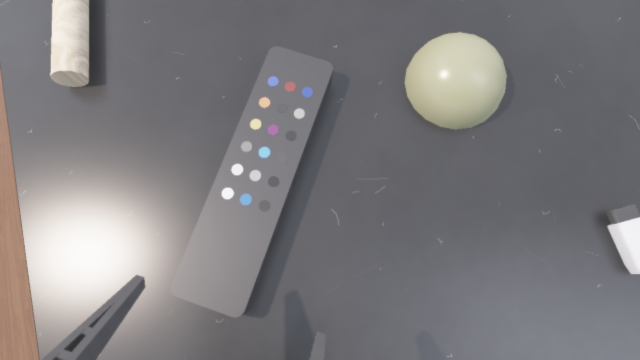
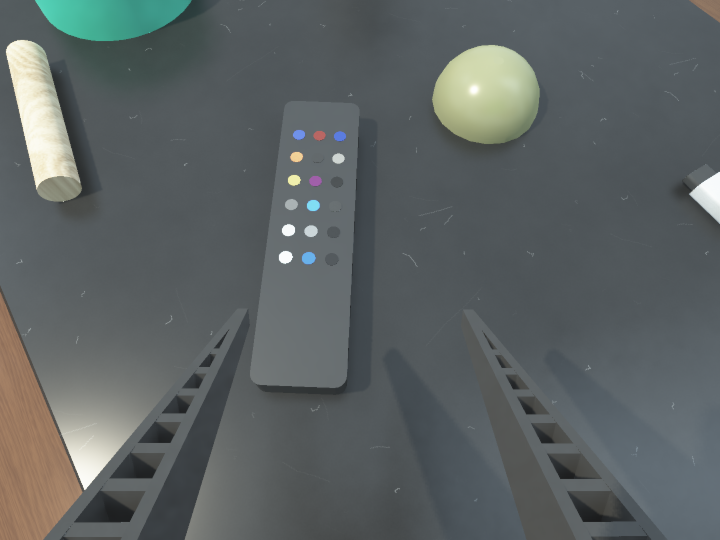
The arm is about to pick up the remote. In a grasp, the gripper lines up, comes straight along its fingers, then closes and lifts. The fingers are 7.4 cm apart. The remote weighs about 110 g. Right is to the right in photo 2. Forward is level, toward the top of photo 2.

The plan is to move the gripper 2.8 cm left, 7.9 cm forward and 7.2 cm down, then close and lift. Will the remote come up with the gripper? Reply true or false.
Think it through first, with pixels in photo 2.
Open fingertips: [236, 222] and [371, 223]
Their height above the table: 1.4 cm
Way in: clear.
The fingers overlap it by 1.1 cm from their tips.
Width at the pads: 4.5 cm
Once gripped, the pads press on it head-on.
Weight: about 110 g
Center of mass: [312, 233]
The pads can hold that.
Answer: true

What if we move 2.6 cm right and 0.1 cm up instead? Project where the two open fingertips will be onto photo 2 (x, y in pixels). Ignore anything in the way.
[323, 315] and [537, 316]

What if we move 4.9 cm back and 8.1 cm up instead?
[116, 451] and [598, 451]

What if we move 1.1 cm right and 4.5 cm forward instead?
[289, 205] and [480, 207]

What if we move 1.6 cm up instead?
[238, 299] and [472, 301]
